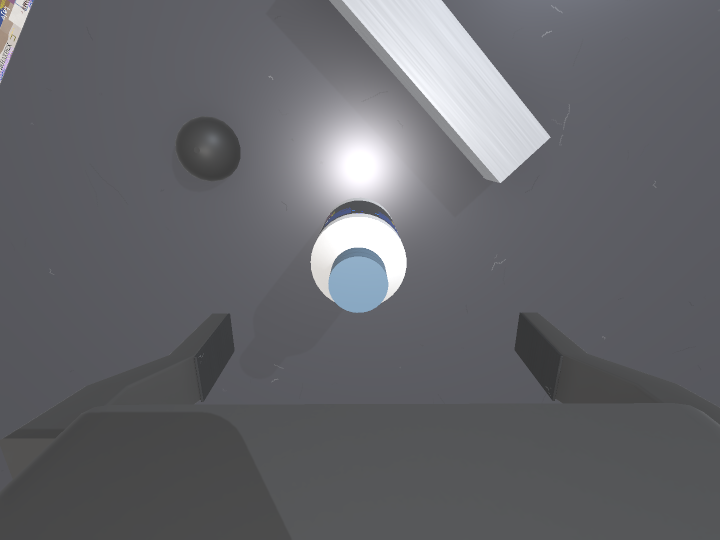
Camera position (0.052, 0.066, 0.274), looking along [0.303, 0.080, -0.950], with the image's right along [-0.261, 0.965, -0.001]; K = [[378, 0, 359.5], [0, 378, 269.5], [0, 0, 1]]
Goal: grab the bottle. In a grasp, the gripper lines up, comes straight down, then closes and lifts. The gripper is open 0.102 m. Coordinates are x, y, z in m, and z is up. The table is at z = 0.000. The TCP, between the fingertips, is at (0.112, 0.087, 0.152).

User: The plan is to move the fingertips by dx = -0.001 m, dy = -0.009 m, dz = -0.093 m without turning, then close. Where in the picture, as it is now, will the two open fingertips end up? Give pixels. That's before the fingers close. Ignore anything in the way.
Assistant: (268, 252) and (441, 252)

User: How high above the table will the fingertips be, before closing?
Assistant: 0.059 m

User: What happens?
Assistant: It's held firmly, and lifts cleanly.
